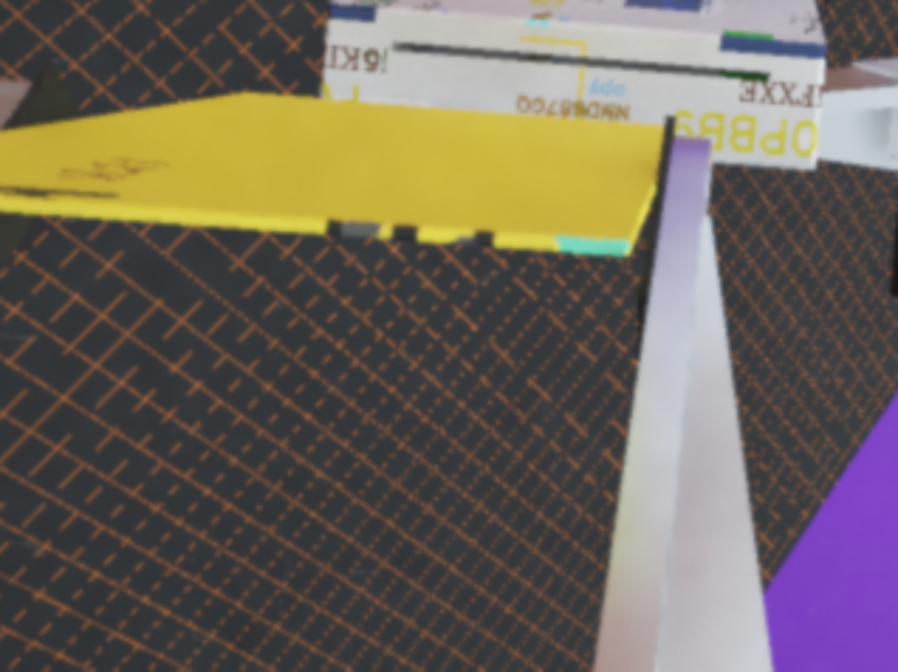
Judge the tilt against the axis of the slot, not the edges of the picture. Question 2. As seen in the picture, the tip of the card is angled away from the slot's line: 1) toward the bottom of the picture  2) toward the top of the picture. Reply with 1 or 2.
1
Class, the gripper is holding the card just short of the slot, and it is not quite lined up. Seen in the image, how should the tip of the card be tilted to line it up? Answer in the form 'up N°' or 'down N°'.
up 9°
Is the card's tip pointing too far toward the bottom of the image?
Yes
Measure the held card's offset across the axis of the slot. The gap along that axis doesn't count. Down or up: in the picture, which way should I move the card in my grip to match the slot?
up
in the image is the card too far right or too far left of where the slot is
too far left
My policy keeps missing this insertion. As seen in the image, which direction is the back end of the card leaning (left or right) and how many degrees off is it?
Right, 2 degrees
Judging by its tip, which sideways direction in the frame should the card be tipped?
Right
